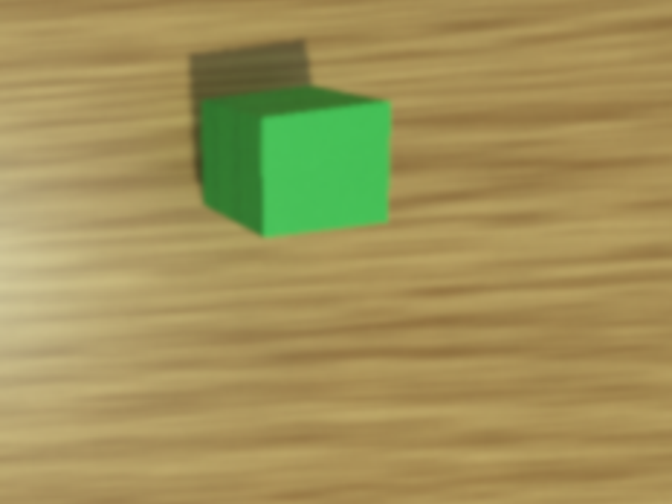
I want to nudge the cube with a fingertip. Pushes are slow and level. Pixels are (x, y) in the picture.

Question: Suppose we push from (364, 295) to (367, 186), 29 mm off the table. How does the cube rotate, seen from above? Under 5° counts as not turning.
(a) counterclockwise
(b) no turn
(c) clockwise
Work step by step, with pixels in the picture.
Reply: In the picture, it goes mostly up.
The center of mass is at (289, 157). Projected to the push's height, it's at (314, 166).
The push's line passes right of the center of mass.
Pushing up, right of the center of mass, turns it counterclockwise.
Answer: a
